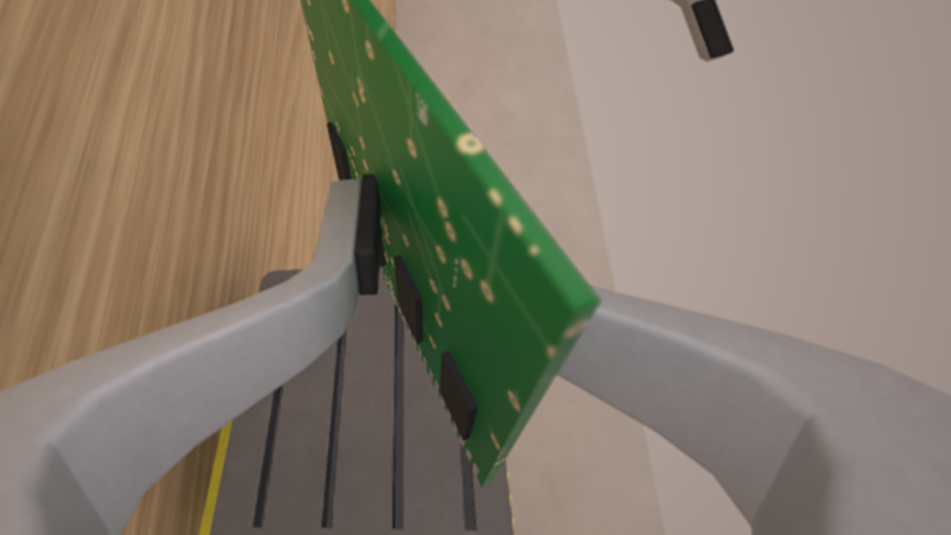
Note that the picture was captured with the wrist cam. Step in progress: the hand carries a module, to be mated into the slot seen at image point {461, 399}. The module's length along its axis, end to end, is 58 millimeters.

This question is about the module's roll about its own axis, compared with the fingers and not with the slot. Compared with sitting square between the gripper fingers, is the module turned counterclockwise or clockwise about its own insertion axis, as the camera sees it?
Counterclockwise
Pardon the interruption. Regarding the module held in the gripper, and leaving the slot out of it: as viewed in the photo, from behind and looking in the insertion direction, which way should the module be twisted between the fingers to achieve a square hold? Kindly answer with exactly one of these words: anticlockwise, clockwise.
clockwise
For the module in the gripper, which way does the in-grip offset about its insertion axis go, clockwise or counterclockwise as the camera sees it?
counterclockwise
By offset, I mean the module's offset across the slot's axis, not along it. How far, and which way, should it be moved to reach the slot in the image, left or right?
10 mm right
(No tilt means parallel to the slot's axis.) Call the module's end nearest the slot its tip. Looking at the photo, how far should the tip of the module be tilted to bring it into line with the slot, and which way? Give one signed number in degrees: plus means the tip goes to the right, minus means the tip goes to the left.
4°
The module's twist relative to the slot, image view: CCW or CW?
CCW
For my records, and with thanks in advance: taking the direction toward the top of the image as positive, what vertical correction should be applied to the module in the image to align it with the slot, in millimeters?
+2 mm
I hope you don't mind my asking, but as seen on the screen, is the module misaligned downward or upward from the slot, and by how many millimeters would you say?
Downward, 2 mm
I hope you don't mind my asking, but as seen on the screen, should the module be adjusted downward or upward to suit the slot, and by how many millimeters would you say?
Upward, 2 mm
